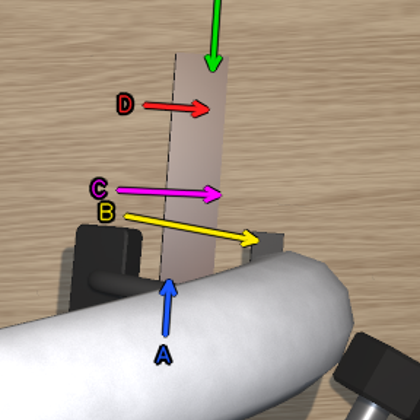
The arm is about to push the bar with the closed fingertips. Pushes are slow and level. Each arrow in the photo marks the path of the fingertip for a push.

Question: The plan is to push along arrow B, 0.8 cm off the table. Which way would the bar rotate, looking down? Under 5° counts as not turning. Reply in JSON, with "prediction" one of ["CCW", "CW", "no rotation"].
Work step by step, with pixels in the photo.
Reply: The push goes from (126, 216) to (255, 240).
In the photo, it goes mostly right.
The center of mass is at (192, 183).
The push's line passes below the center of mass.
Pushing right, below the center of mass, turns it counterclockwise.
Answer: {"prediction": "CCW"}
